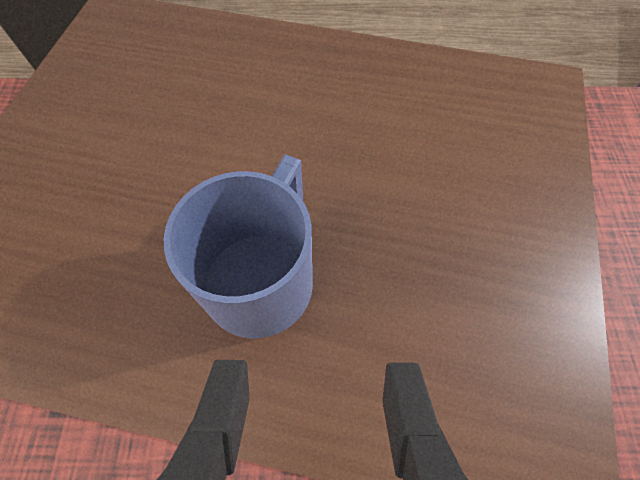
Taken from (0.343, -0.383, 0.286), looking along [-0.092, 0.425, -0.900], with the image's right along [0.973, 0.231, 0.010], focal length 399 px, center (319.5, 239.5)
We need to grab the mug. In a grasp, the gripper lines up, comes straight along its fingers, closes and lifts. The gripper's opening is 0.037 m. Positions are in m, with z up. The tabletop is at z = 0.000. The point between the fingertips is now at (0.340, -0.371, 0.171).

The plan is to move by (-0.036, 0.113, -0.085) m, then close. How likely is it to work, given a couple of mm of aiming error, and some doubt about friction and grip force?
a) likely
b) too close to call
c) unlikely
b
